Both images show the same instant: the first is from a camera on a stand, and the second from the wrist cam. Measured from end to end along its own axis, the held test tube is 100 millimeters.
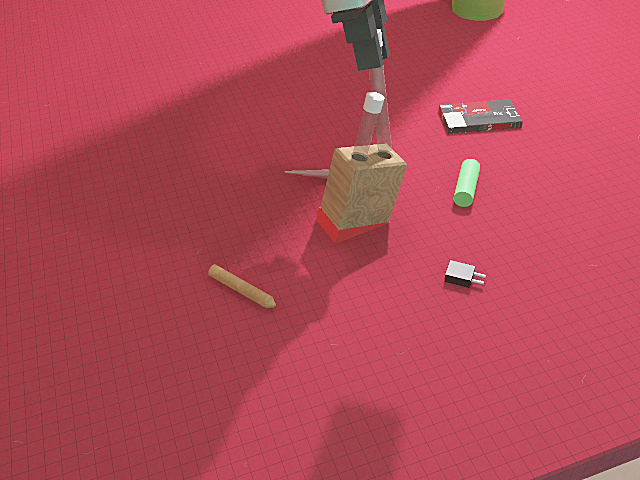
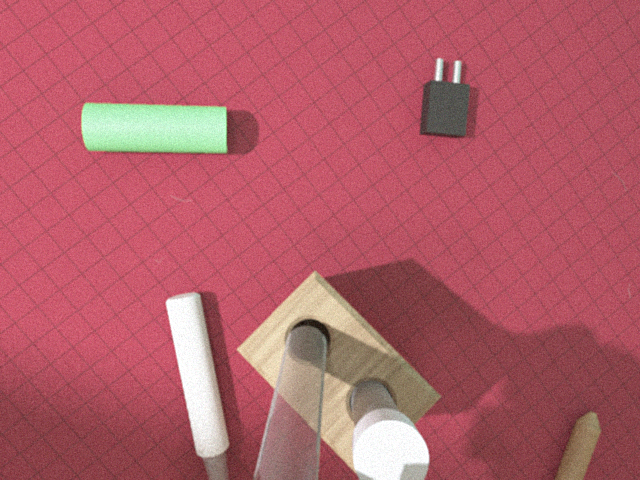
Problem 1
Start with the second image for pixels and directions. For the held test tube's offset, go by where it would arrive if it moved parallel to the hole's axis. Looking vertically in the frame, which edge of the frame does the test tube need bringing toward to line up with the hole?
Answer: The top edge

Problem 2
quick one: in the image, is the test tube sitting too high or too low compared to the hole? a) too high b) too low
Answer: b

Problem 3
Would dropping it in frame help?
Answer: No

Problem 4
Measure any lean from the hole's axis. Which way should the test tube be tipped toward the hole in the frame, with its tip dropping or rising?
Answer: dropping

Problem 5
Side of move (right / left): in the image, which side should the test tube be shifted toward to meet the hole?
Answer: Right

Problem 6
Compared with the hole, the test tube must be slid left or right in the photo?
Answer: Right

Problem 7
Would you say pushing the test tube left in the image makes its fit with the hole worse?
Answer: Yes
